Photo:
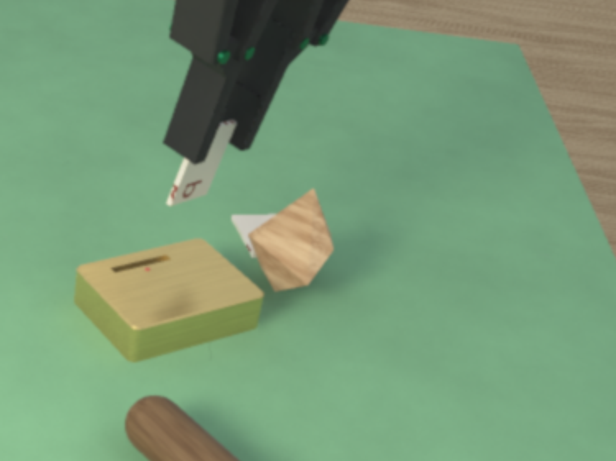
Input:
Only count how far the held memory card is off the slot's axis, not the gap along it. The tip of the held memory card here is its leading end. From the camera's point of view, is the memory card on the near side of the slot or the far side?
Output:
The far side.
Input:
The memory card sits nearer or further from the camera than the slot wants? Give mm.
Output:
Further, 10 mm.
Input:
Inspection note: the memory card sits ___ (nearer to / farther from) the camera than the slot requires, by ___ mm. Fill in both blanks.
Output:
Farther from, 10 mm
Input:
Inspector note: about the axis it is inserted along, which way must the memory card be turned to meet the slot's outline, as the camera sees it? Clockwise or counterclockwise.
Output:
clockwise
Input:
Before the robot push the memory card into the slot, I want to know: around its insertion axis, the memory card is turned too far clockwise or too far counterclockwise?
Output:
Too far counterclockwise
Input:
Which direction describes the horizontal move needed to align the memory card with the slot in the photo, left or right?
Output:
Left
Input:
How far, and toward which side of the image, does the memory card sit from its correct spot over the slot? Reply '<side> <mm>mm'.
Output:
right 14mm
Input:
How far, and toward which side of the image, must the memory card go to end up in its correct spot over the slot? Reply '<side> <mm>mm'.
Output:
left 14mm
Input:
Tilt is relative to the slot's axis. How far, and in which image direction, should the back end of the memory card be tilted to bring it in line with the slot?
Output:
13° to the left
